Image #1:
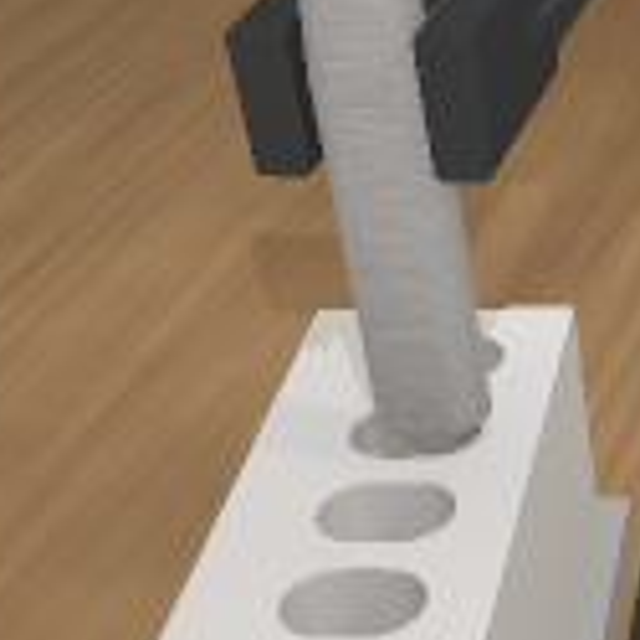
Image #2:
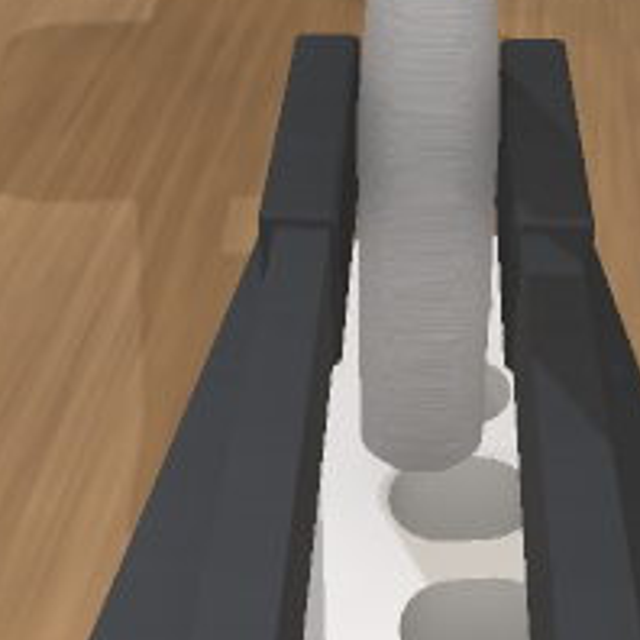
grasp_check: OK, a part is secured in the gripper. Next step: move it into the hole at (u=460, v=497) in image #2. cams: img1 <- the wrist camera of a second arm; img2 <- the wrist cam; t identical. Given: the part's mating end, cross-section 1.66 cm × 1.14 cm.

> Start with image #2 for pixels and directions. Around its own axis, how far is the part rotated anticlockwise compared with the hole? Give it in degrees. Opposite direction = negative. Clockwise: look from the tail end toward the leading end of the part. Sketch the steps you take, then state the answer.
Across its leading end, its midline runs from [384, 452] to [456, 454]
Matched to the hole, that would run from [384, 454] to [456, 451]
So it's rolled about 6° clockwise
Answer: -6
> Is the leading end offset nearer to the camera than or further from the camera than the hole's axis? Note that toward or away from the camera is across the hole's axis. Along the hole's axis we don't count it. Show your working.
Image #2: leading end at [420, 453], hole at [460, 497]
Image #1: leading end at [438, 434], hole at [415, 430]
Let g be the gap along the axis, d the offset away from image #2's camera, and s the offset to the right in image #2
s ≈ -5.7 mm
In image #2 it looks 5.5 mm out along the axis: 0.66 g + 0.75 d + 0.02 s = 5.5
In image #1 it looks -1.1 mm out along the axis: 0.85 g - 0.48 d + 0.22 s = -1.1
Solving: g = 2.9 mm, d = 4.9 mm
Answer: further
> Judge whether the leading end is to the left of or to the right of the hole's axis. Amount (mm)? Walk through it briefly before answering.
Leading end at [420, 453], hole at [460, 497]
Gap along the axis ≈ 2.9 mm
Pushed straight in, it lands at [420, 468]
Its miss has a component of 41.3 px to the left
Scale that way ≈ 7.3 px/mm
Offset = 41.3 / 7.3 = 5.7 mm
Answer: left, 5.7 mm
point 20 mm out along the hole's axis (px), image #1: [392, 310]
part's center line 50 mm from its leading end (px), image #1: [379, 103]
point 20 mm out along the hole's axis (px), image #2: [465, 388]
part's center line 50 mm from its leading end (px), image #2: [427, 150]
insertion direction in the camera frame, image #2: [-0.01, 0.85, 0.52]
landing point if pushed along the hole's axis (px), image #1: [441, 451]
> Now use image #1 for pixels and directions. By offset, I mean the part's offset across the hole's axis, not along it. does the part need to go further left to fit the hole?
yes
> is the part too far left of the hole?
no
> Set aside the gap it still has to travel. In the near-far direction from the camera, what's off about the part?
It's too near the camera.
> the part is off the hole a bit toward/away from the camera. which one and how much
toward, 6.7 mm
